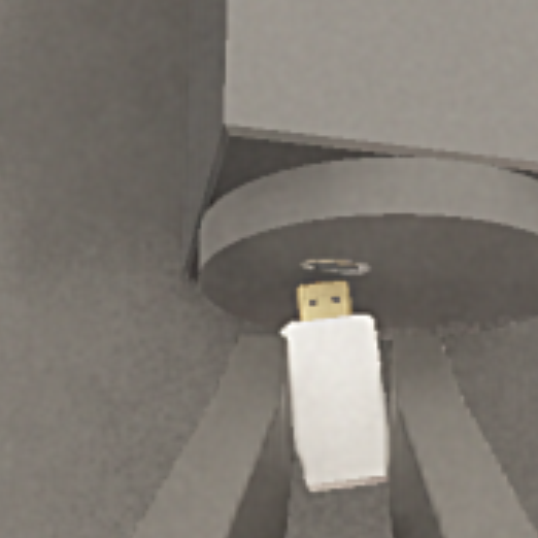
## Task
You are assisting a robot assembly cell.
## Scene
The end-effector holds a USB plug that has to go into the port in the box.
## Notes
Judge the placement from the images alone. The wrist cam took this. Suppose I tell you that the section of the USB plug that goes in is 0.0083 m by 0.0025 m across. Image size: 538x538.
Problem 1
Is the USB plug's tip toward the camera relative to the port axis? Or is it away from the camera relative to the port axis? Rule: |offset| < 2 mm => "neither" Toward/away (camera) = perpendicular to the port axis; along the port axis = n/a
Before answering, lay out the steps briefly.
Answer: Tip at x=322, y=285, port at x=336, y=266
Gap along the axis ≈ 1.9 mm
Pushed straight in, it lands at x=322, y=274
Its miss has a component of 7.6 px away from the camera
Scale that way ≈ 2.12 px/mm
Offset = 7.6 / 2.12 = 3.6 mm
=> Away
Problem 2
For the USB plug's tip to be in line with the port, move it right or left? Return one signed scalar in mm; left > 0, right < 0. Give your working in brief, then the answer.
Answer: Tip at x=322, y=285, port at x=336, y=266
Gap along the axis ≈ 1.9 mm
Pushed straight in, it lands at x=322, y=274
Its miss has a component of 13.7 px left
Scale that way ≈ 6.28 px/mm
Offset = 13.7 / 6.28 = 2.2 mm
=> -2.2
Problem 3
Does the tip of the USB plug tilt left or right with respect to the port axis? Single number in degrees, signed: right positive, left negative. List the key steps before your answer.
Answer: Tip at x=322, y=285
30 mm back along its center line: x=346, y=466
If it were straight, that would be at x=320, y=471
The difference has a component of 25.2 px right
At about 6.58 px/mm, that's 25.2 / 6.58 = 3.8 mm
Its tail end leans asin(3.8 / 30) = 7° that way, so its tip points left
=> -7
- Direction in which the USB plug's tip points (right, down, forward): [-0.13, -0.94, 0.32]
